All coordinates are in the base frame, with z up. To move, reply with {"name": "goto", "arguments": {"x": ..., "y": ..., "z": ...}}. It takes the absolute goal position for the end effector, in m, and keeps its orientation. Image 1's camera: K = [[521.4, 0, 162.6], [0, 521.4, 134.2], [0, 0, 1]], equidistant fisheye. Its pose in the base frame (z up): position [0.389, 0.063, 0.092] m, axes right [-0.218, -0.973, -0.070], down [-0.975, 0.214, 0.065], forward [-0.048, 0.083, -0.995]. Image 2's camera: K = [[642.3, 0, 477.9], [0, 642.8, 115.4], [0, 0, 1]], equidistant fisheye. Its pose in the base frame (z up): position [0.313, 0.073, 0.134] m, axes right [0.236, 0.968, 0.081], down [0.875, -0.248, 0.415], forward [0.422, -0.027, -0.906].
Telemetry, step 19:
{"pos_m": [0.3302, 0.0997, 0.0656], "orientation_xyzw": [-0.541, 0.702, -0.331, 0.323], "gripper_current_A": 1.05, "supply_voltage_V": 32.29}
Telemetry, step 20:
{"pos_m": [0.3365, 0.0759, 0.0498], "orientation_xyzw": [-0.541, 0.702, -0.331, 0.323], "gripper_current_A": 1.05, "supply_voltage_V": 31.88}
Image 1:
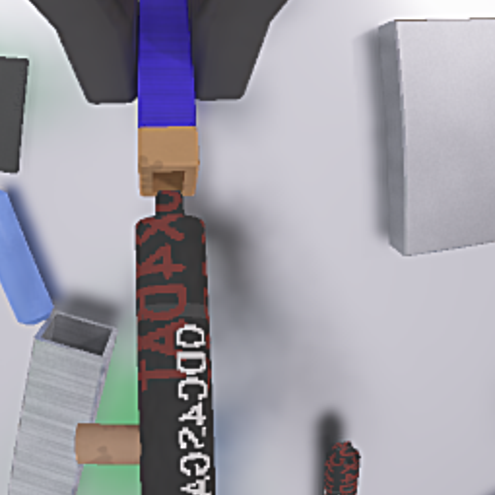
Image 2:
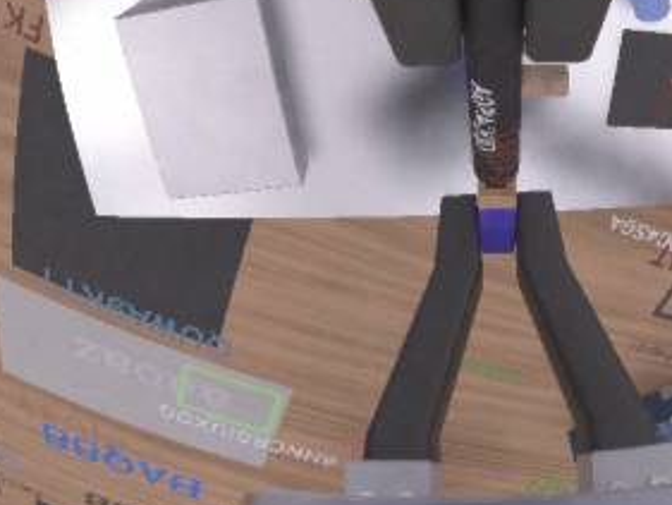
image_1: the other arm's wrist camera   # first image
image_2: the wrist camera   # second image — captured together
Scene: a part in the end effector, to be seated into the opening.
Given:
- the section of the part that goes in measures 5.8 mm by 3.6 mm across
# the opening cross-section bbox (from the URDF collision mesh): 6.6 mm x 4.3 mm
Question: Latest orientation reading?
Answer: [-0.541, 0.702, -0.331, 0.323]
